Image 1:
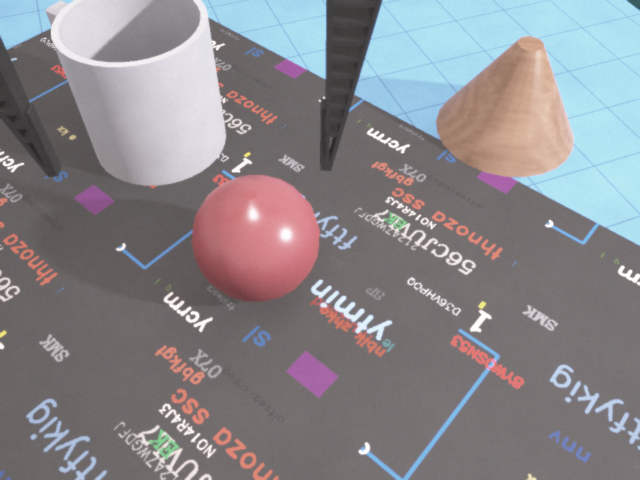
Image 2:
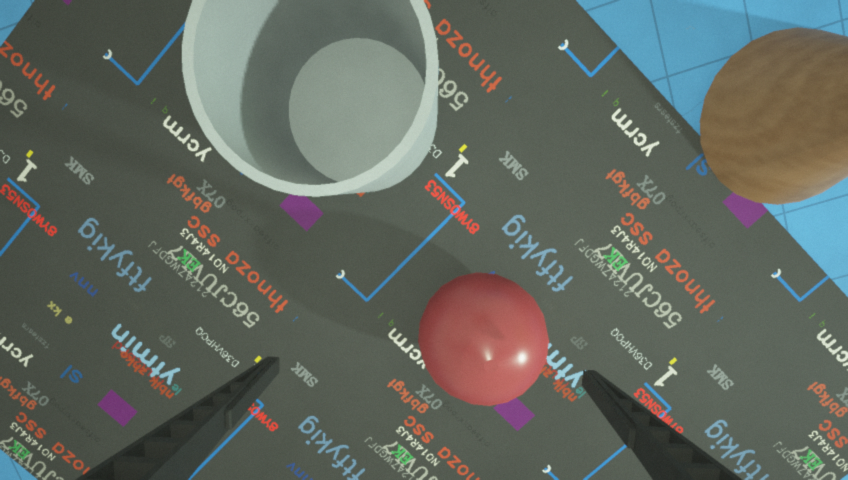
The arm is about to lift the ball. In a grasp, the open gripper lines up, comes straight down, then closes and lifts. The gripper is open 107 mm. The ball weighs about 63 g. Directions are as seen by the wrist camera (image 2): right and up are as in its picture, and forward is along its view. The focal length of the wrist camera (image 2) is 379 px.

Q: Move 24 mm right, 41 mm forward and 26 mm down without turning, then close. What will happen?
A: It slips out as the fingers close.

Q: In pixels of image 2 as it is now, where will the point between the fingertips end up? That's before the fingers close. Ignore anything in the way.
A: [479, 395]

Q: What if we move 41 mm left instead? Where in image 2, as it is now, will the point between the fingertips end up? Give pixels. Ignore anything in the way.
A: [312, 370]
